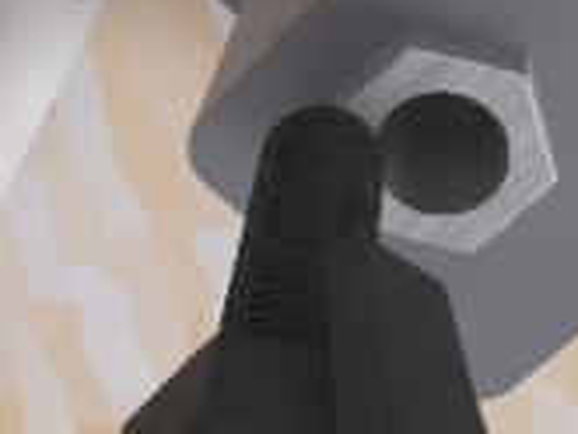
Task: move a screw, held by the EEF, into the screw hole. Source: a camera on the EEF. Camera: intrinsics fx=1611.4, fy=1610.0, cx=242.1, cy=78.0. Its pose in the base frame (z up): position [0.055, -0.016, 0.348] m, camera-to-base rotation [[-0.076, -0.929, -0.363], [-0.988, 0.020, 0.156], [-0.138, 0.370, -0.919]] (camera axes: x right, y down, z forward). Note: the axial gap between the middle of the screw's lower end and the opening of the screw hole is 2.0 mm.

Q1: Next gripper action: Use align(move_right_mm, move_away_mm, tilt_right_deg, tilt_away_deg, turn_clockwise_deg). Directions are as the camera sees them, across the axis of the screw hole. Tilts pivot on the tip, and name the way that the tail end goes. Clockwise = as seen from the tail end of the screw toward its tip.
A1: align(14.8, -1.8, -1, -1, 0)
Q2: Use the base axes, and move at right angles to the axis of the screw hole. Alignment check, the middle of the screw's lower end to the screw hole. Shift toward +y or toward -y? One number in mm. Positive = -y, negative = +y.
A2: 15
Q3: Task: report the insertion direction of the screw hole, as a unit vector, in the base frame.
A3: [0.00, 0.00, -1.00]
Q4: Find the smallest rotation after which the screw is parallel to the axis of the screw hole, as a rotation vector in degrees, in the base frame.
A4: [-1, 1, 0]
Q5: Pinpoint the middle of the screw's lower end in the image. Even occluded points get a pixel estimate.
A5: (323, 157)
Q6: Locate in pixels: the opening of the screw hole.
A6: (441, 154)
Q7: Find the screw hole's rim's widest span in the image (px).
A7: 138 px
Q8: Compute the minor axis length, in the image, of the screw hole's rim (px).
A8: 124 px
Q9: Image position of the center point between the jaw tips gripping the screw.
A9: (286, 376)
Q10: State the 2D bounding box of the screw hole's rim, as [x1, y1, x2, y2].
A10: [373, 91, 510, 215]
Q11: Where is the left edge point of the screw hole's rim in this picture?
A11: (373, 144)
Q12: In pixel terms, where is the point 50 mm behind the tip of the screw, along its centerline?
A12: (288, 374)
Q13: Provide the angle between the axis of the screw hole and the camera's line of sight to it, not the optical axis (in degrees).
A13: 24°
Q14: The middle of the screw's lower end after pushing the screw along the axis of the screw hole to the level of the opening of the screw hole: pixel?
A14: (325, 151)
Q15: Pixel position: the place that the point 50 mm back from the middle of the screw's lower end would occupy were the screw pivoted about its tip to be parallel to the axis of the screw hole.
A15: (277, 365)
